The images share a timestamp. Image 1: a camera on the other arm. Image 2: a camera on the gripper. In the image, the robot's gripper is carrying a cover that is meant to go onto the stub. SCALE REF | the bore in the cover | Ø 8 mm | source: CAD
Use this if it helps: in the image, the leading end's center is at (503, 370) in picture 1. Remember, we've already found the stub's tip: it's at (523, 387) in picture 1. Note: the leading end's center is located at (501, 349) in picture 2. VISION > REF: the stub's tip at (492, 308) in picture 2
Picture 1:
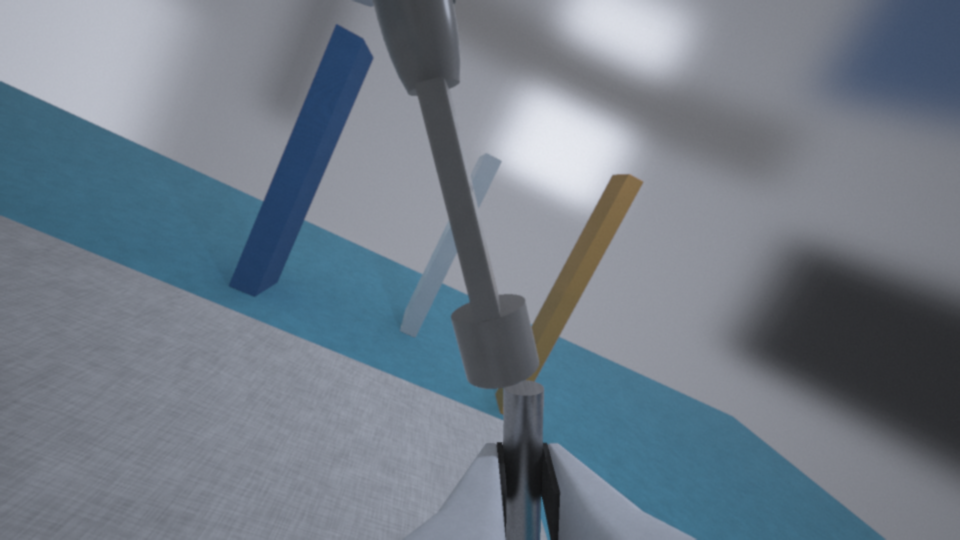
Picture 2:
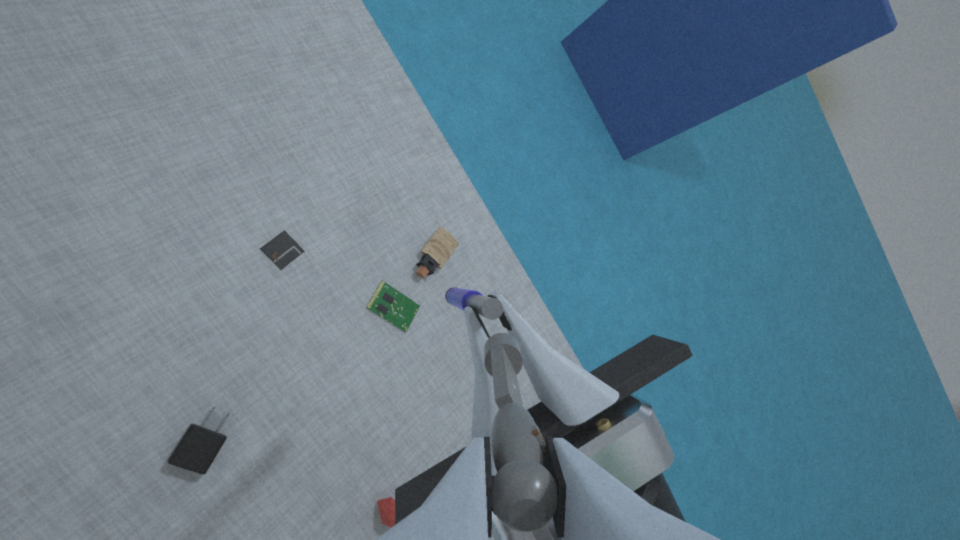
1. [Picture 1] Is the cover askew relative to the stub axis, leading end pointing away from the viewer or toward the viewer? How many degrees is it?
7° away
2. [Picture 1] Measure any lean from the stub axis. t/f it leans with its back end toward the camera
true
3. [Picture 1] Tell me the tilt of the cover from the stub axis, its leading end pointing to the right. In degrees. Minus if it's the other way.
+13
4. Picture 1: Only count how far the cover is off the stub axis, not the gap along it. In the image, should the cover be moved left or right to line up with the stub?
Right
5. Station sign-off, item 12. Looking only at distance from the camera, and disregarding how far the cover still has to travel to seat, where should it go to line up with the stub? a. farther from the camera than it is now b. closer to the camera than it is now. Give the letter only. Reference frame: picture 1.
a
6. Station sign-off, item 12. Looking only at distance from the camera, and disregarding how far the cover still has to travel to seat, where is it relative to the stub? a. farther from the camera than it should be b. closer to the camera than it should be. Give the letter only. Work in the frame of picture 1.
b
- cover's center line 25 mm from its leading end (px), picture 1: (466, 218)
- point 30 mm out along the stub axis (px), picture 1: (526, 229)
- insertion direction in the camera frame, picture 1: [-0.01, 0.99, 0.12]
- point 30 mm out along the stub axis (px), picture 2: (513, 315)
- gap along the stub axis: 8 mm
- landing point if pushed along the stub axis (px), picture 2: (496, 345)
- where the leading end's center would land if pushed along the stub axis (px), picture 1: (502, 416)
